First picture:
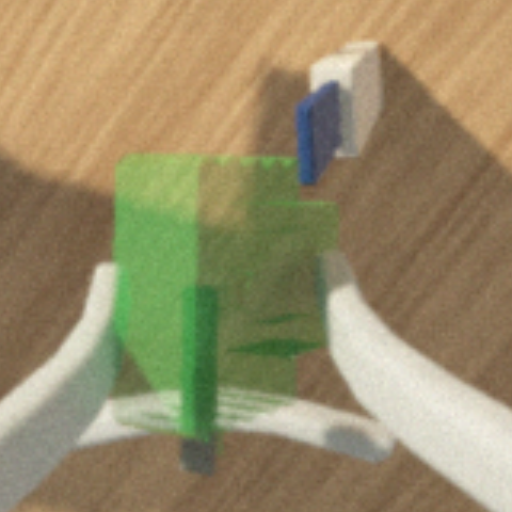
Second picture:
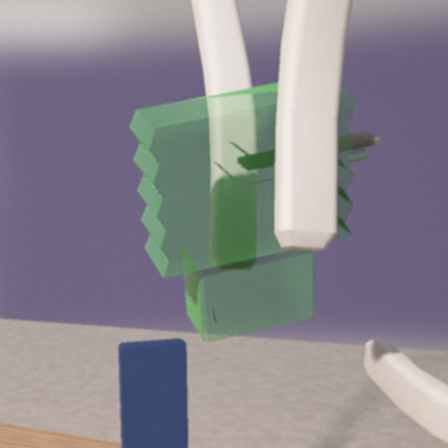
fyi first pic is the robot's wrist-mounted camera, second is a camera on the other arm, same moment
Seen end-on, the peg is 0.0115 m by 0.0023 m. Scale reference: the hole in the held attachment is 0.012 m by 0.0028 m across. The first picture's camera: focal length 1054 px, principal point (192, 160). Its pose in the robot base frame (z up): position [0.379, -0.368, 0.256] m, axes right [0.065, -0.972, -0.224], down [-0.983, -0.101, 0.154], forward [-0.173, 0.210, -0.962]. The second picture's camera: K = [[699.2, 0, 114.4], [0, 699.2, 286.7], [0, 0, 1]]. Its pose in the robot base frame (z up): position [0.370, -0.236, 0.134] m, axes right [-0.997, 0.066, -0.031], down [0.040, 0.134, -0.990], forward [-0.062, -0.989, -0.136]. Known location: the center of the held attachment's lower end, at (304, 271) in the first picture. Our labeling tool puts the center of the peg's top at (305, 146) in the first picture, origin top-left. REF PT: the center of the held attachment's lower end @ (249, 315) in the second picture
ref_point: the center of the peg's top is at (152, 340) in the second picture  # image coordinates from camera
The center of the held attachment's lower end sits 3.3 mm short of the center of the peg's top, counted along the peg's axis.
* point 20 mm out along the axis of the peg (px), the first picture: (285, 169)
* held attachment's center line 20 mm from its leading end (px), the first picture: (233, 282)
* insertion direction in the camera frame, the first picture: [0.22, -0.15, 0.96]
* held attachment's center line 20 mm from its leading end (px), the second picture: (244, 209)
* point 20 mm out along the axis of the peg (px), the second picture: (149, 223)
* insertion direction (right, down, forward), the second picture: [0.03, 0.99, 0.14]
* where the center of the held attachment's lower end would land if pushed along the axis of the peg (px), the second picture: (249, 334)
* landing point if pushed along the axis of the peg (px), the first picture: (307, 265)
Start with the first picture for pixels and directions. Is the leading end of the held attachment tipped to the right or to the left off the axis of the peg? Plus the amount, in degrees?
20 degrees right
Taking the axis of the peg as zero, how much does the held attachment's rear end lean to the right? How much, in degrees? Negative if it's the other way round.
-20
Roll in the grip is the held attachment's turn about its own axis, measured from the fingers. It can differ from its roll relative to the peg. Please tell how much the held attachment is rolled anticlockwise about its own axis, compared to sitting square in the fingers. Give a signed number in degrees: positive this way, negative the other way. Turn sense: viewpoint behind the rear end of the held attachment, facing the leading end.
-5
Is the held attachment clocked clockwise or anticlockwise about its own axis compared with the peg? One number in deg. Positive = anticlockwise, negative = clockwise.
-1
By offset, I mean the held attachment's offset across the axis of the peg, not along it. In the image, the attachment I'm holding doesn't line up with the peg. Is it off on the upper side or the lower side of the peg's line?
lower
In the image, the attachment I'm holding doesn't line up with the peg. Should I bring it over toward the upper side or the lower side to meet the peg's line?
upper
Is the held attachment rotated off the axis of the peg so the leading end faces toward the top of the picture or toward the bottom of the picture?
down
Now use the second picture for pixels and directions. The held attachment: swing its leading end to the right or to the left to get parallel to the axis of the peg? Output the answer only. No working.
left
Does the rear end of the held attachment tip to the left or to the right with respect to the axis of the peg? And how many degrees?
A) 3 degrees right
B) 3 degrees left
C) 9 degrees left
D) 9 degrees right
B
